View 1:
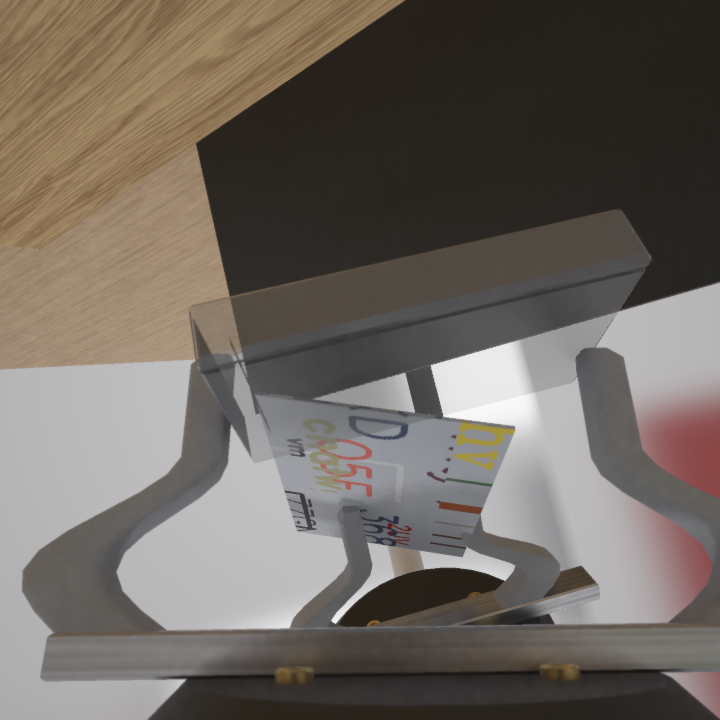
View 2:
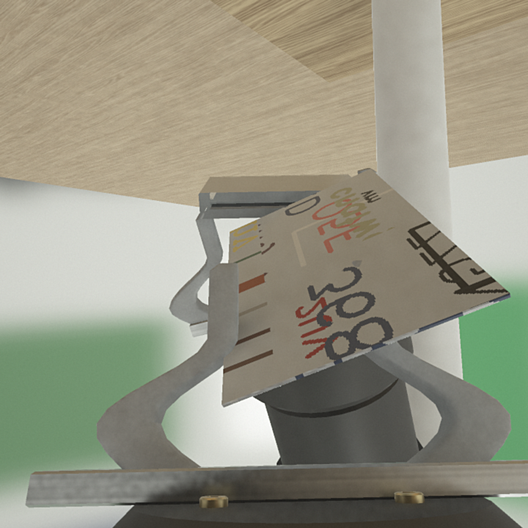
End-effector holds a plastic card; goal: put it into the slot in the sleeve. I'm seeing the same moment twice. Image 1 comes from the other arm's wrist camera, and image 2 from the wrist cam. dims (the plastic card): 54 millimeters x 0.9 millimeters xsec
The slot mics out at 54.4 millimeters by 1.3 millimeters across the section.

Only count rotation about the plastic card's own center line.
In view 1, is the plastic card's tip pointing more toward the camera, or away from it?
toward
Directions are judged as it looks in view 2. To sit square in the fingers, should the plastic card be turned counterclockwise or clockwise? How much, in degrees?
clockwise, 23°
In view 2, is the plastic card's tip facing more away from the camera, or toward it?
away
